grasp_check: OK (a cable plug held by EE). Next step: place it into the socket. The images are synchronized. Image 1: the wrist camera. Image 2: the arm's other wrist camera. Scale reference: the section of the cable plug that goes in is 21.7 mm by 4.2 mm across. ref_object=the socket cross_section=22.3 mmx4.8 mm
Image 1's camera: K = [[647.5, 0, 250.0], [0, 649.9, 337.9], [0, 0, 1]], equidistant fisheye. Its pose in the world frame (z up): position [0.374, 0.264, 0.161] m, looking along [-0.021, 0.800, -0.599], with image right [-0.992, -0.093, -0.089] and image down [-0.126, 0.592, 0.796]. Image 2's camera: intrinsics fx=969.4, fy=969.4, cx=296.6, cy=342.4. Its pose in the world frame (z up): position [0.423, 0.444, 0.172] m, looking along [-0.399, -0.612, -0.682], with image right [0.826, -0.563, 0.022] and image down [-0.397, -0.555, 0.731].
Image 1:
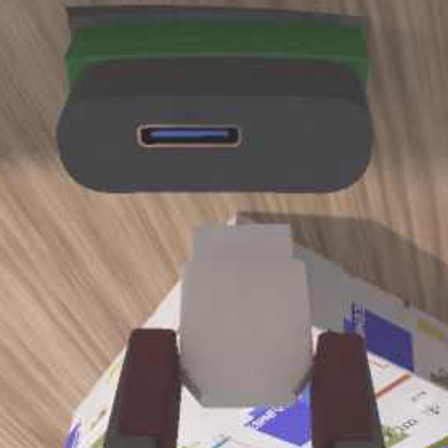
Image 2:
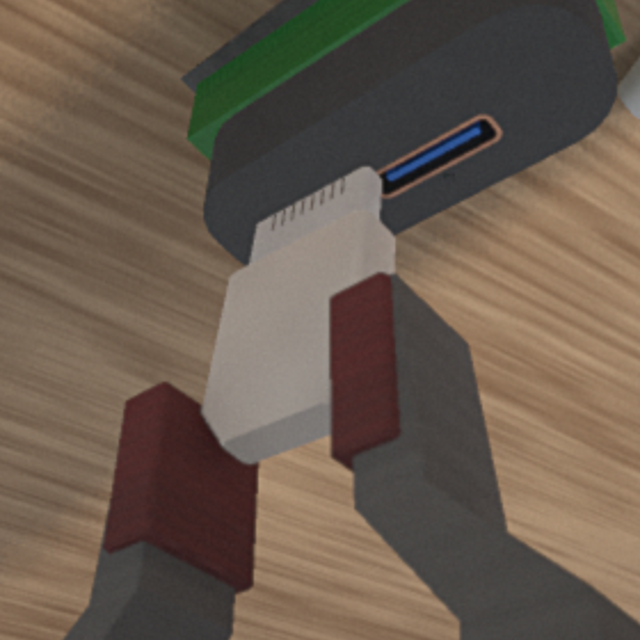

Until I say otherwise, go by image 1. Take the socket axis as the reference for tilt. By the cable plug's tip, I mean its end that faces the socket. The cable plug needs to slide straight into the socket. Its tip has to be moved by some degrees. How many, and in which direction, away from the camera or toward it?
3 degrees, away from the camera.

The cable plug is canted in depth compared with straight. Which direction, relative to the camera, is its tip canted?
Toward the camera

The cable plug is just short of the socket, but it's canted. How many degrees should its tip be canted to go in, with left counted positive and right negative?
-2°

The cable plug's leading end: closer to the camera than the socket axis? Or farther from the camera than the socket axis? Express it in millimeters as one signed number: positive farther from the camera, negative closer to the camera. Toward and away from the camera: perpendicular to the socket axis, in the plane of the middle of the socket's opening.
14

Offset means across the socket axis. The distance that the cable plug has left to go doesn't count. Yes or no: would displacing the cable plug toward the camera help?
Yes
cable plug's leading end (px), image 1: [241, 230]
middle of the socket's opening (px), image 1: [189, 135]
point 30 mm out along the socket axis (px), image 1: [179, 225]
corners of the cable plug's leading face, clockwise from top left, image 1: [192, 224], [290, 223], [289, 236], [193, 237]
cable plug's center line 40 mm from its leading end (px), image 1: [247, 387]
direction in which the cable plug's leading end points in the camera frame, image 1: [-0.03, -0.83, 0.56]
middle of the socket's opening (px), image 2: [432, 158]
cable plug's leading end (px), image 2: [317, 204]
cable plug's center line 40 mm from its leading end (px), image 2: [288, 415]
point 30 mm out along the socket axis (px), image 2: [440, 292]
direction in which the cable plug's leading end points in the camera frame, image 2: [0.11, -0.75, 0.65]
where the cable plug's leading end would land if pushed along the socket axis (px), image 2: [321, 136]
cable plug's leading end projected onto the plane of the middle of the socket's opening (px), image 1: [242, 184]
